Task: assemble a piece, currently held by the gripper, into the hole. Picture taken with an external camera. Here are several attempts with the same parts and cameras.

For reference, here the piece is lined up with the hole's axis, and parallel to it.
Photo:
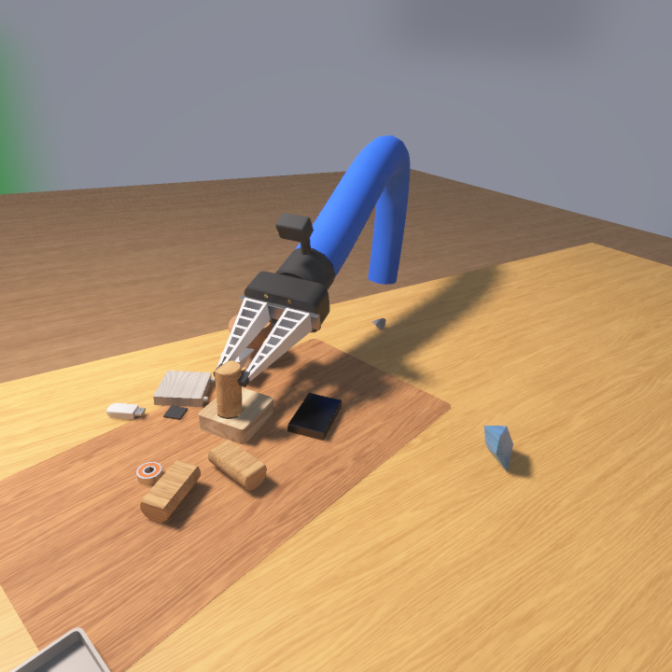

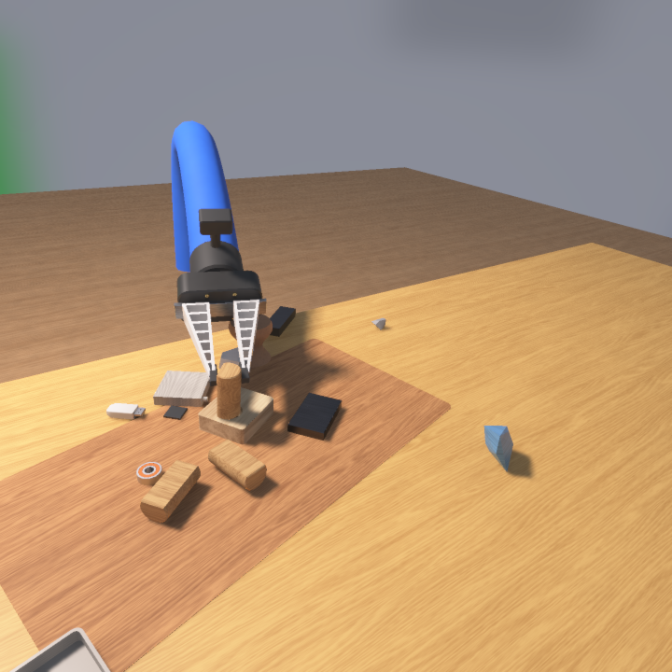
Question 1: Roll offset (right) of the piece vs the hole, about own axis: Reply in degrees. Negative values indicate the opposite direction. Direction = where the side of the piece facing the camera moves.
17.0
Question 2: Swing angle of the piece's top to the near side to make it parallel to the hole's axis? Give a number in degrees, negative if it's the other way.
-4.8
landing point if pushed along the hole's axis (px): (227, 413)
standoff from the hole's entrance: 0.0027 m

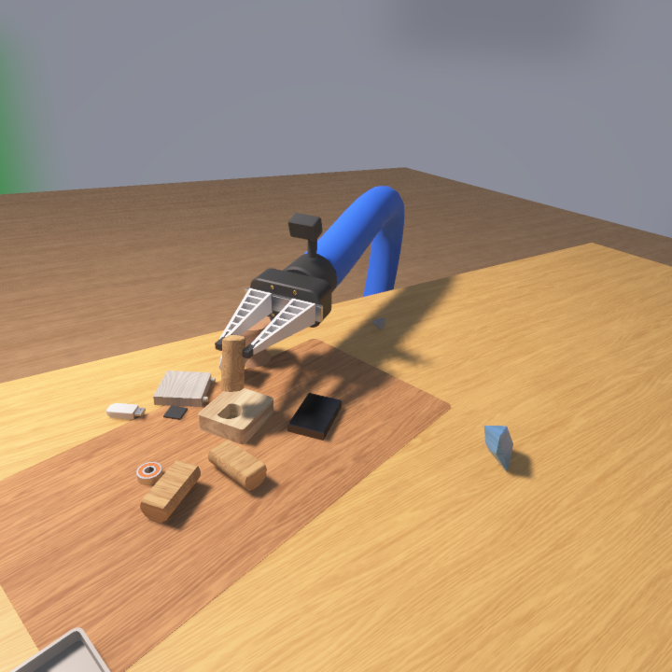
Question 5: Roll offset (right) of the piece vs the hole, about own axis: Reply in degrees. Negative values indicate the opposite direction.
20.1
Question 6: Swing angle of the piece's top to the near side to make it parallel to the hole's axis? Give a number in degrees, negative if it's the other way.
17.4
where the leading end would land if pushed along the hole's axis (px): (231, 409)
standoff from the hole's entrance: 0.0298 m

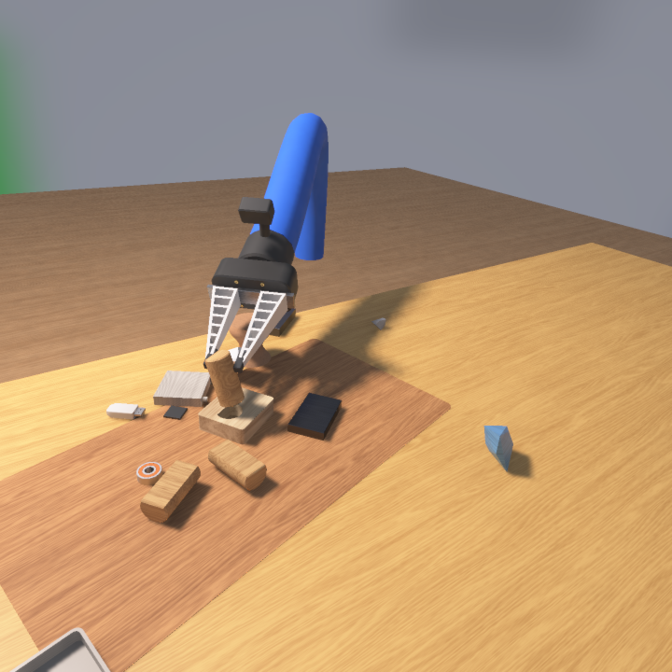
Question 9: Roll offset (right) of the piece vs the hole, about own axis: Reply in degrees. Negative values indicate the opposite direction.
-2.1
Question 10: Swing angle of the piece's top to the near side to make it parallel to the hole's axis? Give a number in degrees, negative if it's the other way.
9.9
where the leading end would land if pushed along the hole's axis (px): (232, 409)
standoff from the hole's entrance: 0.0125 m
